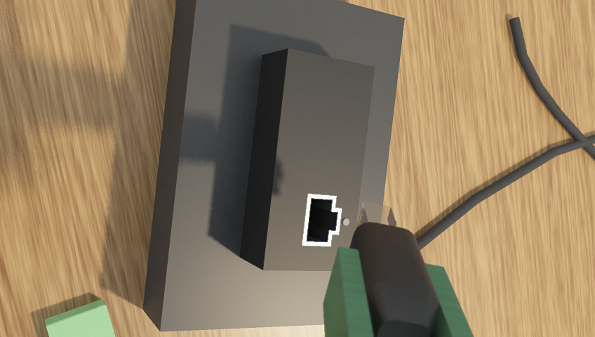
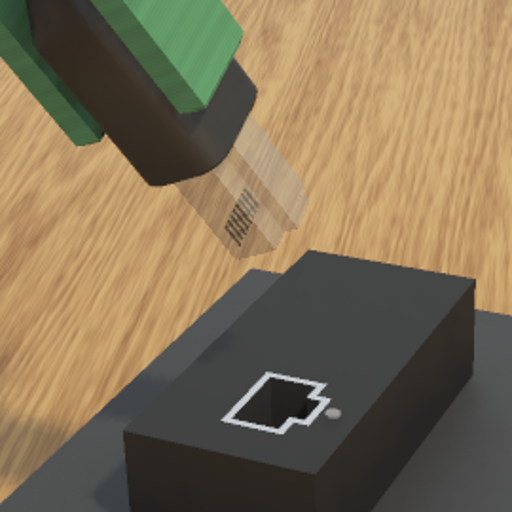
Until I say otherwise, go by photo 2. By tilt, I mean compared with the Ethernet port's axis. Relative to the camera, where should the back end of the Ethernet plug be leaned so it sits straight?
Away from the camera
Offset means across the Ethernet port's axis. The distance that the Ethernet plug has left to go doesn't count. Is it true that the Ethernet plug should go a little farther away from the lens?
No
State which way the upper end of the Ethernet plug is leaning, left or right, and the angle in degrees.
Left, 32 degrees
